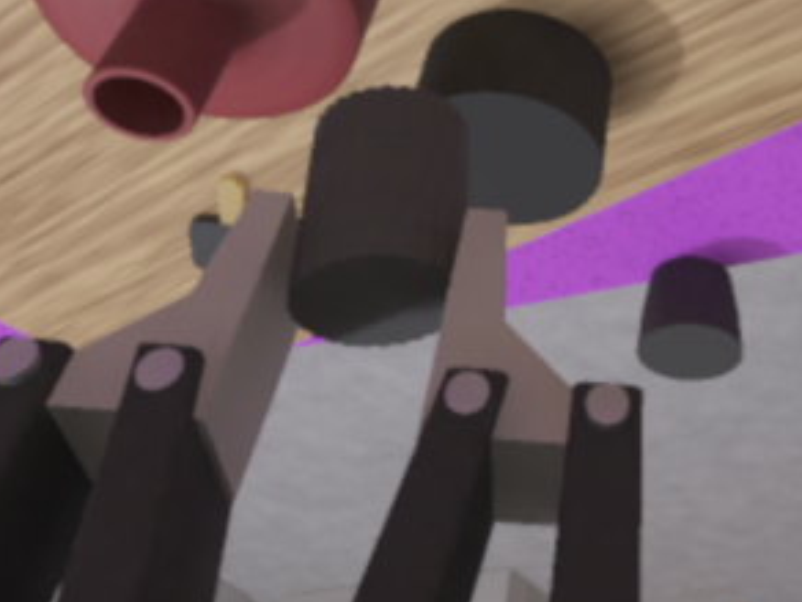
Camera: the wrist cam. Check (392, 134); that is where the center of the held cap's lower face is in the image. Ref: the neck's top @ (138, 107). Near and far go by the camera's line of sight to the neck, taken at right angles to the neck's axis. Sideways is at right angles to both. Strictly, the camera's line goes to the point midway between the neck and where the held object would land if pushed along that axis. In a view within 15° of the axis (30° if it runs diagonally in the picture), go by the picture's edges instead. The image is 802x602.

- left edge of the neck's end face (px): (81, 87)
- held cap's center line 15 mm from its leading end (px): (385, 220)
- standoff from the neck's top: 3.5 mm
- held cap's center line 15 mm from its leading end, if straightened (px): (365, 218)
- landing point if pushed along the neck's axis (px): (398, 116)
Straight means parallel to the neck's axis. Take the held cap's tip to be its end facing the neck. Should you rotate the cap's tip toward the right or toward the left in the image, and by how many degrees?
Toward the right, 9.9°
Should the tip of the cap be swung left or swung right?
It should be swung right.
